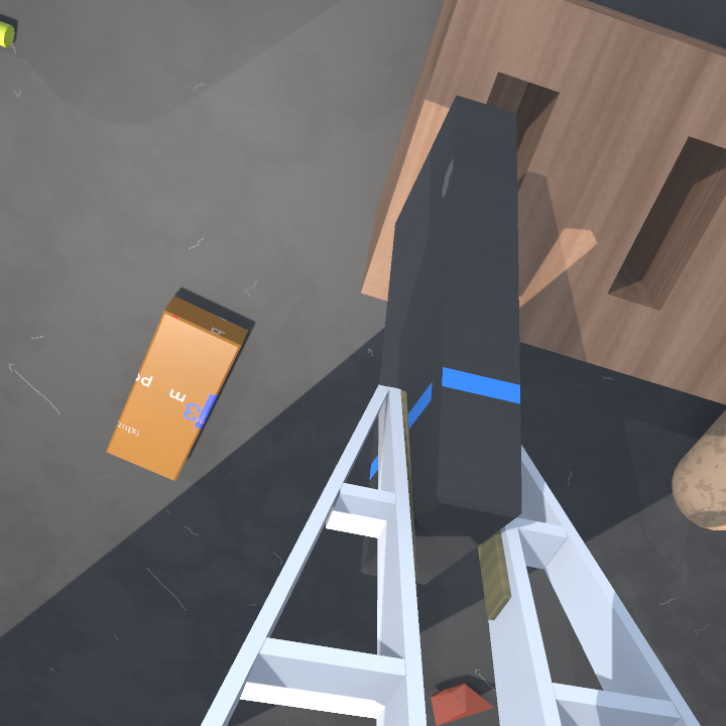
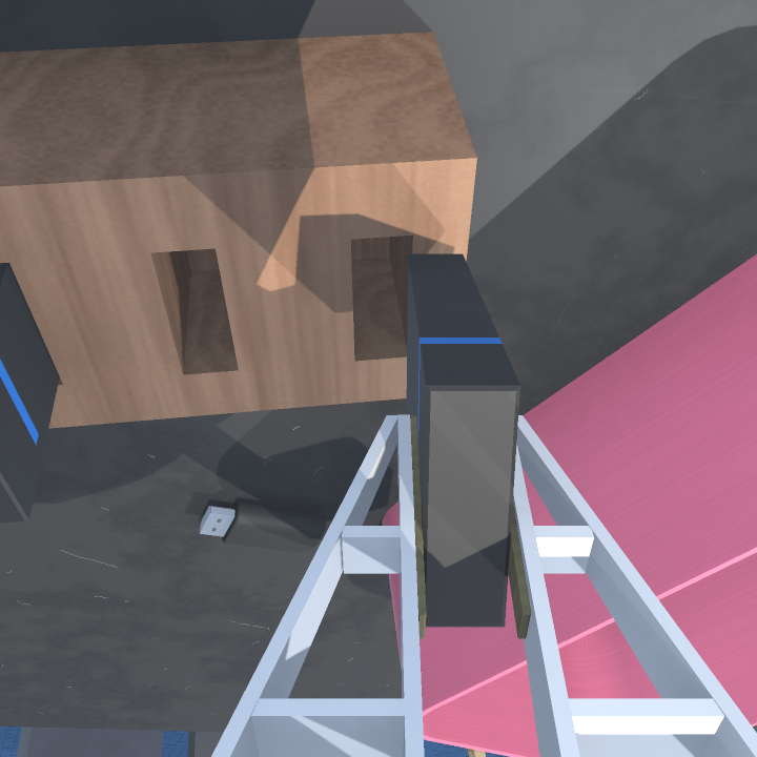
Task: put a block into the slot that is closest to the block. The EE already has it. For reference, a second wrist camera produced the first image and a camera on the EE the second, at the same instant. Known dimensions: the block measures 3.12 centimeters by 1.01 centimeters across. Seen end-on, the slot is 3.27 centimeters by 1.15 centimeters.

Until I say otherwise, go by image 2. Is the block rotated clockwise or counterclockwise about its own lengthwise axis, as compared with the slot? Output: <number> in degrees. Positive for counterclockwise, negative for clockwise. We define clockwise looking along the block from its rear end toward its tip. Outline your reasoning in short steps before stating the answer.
Across its tip, its midline runs from (409, 333) to (457, 333)
Matched to the slot, that would run from (409, 334) to (457, 333)
So it's rolled about 1° clockwise
So: -1
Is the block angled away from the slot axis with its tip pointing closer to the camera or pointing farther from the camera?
Farther
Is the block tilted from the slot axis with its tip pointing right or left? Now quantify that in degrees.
2° right
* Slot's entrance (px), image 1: (494, 170)
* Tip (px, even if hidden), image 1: (450, 171)
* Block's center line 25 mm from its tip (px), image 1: (444, 285)
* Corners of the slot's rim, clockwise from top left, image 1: (498, 71), (559, 92), (490, 257), (435, 239)
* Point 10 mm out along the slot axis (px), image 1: (498, 186)
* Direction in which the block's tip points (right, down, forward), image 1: [0.09, -0.84, 0.53]
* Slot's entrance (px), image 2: (381, 302)
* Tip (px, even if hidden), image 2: (433, 333)
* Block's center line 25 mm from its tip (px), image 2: (442, 381)
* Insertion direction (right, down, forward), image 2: [-0.11, -0.73, 0.67]
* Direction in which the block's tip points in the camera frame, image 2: [0.00, -0.35, 0.94]
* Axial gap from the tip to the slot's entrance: 9.9 mm
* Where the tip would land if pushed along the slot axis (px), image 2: (425, 299)
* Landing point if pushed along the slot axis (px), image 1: (449, 155)
